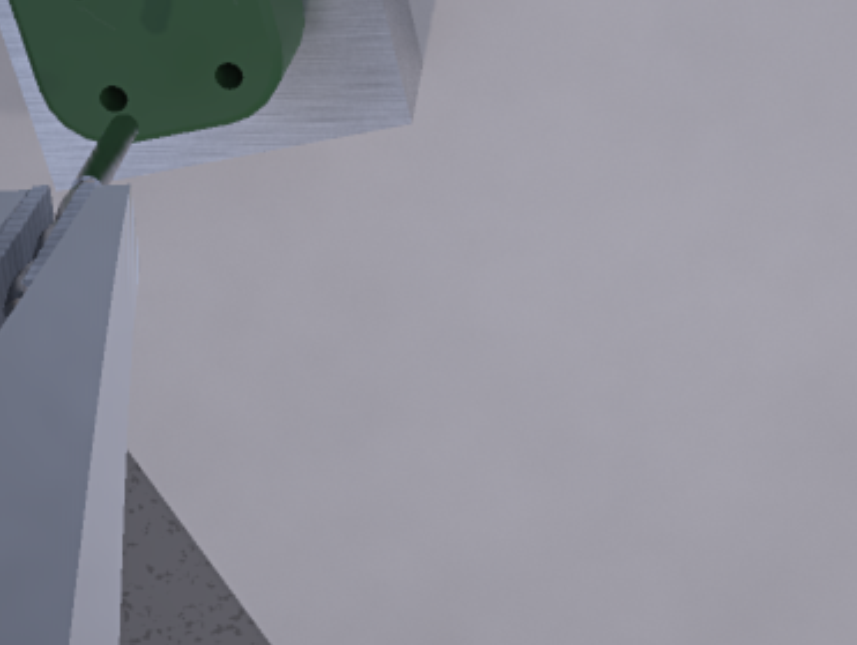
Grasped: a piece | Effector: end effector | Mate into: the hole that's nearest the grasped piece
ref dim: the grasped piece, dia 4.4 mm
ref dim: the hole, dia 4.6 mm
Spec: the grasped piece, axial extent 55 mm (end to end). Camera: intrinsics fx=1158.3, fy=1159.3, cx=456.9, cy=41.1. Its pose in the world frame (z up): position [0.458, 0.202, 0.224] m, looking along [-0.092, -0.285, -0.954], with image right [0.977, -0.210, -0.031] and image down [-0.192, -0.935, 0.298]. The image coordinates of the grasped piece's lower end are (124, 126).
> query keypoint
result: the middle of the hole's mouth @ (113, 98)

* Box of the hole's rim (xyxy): [99, 85, 127, 112]
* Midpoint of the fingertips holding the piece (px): (70, 222)
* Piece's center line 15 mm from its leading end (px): (102, 163)
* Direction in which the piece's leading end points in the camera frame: [-0.07, -0.29, 0.96]
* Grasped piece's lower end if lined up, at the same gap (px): (88, 126)
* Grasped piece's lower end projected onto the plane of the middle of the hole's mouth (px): (147, 98)
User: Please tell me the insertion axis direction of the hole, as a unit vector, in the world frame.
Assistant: [0.00, 0.00, -1.00]
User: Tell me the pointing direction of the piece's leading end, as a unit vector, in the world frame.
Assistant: [-0.10, 0.01, -0.99]
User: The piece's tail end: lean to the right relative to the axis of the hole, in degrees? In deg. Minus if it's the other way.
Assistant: 6
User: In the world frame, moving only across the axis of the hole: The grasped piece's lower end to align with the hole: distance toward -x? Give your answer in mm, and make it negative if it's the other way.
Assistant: 5.5
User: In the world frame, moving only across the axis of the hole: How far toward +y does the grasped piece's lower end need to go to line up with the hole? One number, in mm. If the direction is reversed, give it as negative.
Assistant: 1.1
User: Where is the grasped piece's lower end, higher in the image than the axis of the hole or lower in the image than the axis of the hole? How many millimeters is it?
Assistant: 0.1 mm higher
